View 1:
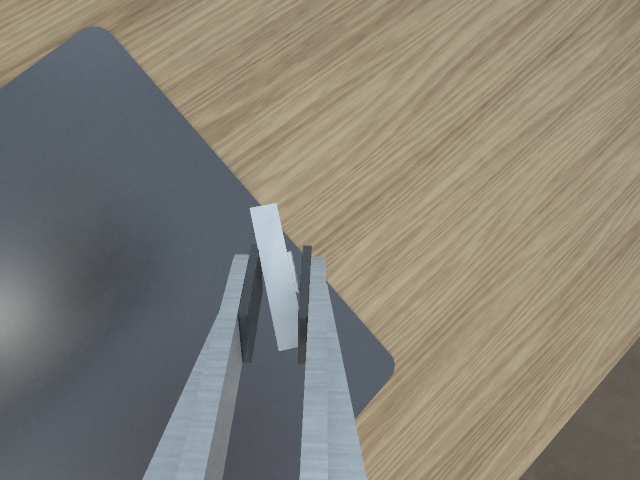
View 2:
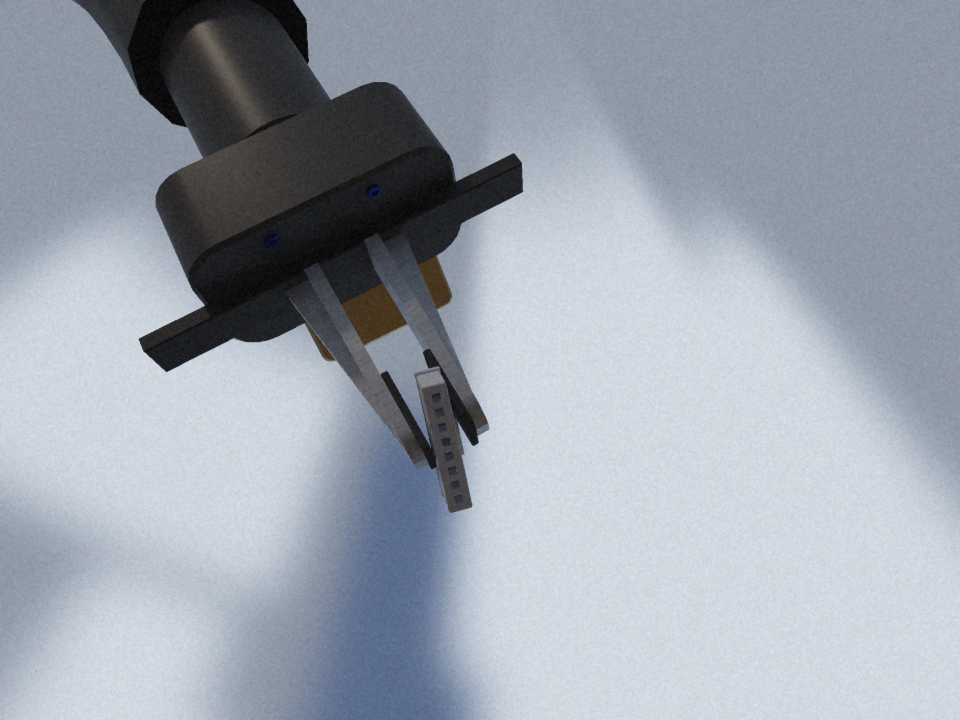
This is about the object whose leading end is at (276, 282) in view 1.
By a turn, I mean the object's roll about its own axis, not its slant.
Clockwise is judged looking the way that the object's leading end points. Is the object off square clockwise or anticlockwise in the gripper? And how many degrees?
14.2° anticlockwise
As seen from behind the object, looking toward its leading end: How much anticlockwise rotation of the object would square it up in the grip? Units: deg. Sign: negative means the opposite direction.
-14.2
